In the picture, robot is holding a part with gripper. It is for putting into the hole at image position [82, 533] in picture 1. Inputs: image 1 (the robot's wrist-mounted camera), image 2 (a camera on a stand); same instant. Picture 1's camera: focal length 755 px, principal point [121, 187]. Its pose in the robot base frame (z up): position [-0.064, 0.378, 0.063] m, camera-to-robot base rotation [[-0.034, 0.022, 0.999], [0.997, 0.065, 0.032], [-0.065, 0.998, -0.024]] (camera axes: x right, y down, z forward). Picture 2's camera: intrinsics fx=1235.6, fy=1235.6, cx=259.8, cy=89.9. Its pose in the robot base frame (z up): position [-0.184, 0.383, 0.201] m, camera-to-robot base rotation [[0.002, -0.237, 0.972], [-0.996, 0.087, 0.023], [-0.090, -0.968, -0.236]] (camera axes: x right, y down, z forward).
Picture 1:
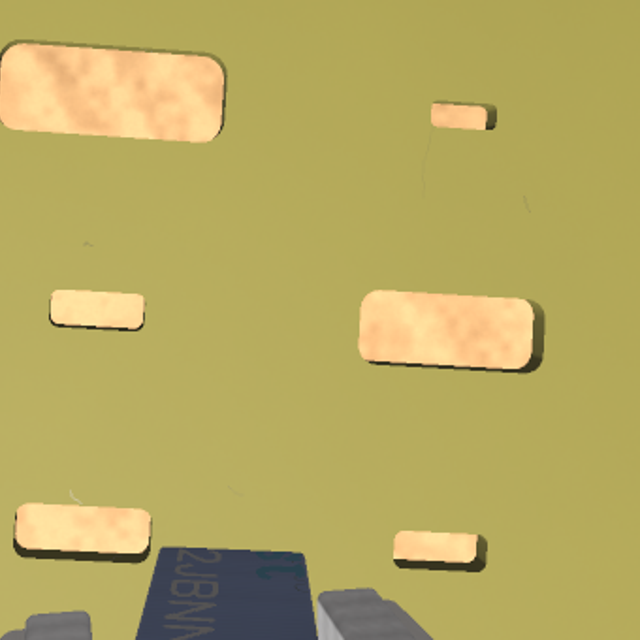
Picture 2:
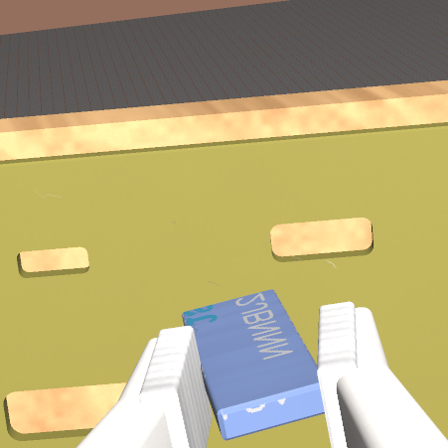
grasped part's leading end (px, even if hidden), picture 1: [231, 569]
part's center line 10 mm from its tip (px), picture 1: [229, 610]
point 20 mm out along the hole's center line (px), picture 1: [80, 604]
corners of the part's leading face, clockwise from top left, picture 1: [165, 549], [299, 555], [300, 589], [166, 582]
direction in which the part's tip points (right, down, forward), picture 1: [0.17, 0.04, 0.98]
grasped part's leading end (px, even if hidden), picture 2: [230, 312]
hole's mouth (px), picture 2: [321, 240]
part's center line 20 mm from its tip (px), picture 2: [250, 357]
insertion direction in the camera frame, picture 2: [0.00, -0.24, 0.97]
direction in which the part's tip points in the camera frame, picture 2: [-0.20, -0.22, 0.96]
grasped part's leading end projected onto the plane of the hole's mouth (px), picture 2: [232, 271]
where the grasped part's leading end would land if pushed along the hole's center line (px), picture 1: [207, 505]
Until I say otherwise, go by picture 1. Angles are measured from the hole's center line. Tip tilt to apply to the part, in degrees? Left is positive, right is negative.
+11°
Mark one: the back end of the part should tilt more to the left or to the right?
right
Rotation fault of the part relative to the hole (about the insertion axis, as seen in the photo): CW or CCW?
CCW
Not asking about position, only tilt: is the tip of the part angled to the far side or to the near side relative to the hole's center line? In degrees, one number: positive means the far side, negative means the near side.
3
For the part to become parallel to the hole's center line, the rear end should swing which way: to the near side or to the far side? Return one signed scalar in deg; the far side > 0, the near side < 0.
3
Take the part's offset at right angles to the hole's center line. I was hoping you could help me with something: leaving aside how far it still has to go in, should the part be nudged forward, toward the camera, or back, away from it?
back
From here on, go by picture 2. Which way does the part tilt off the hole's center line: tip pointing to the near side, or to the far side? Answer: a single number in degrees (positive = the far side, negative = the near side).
1
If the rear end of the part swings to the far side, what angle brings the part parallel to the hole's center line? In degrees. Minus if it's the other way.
1
